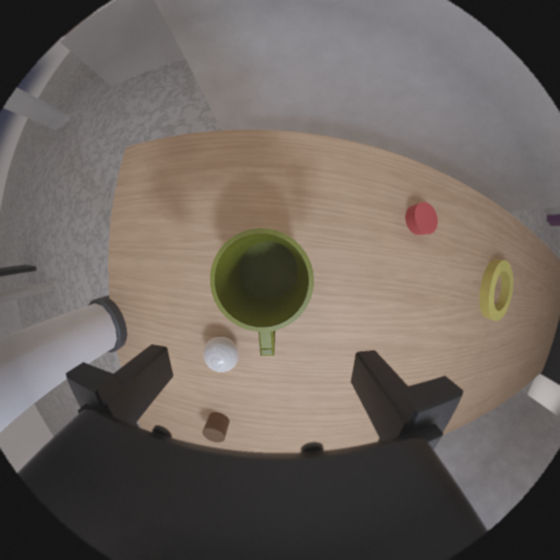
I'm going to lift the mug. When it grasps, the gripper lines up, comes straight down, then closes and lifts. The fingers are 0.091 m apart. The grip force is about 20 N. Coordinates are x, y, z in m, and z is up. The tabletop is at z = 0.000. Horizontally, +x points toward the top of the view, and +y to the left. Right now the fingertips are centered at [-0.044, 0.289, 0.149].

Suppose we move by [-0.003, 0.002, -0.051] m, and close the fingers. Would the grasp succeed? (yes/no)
no

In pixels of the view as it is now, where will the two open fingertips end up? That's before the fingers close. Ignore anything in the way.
[202, 331] and [326, 333]

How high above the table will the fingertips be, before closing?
0.098 m
